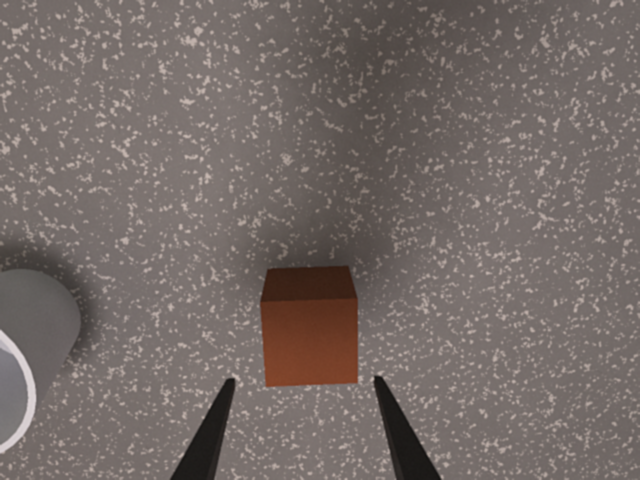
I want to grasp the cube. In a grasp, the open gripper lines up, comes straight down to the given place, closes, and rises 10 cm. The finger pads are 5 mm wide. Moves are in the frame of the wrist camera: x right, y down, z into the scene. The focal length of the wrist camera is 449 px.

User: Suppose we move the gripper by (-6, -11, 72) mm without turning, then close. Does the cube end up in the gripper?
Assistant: No
